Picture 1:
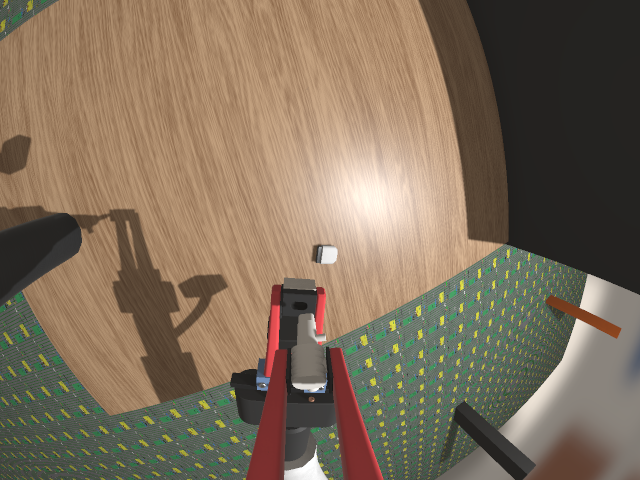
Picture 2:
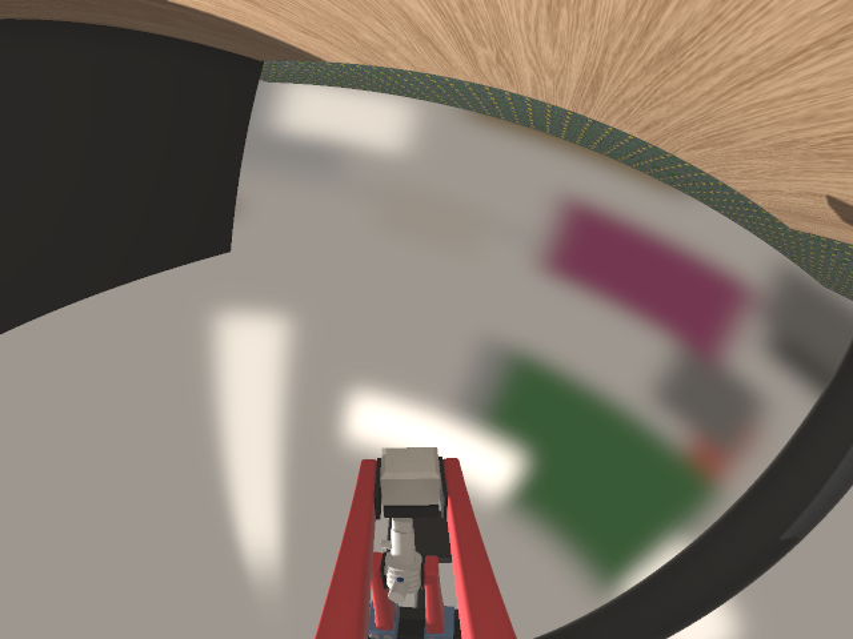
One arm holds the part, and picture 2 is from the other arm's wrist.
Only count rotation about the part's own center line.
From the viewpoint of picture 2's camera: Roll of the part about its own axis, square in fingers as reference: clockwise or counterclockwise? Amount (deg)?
7° clockwise
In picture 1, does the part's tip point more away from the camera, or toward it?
away
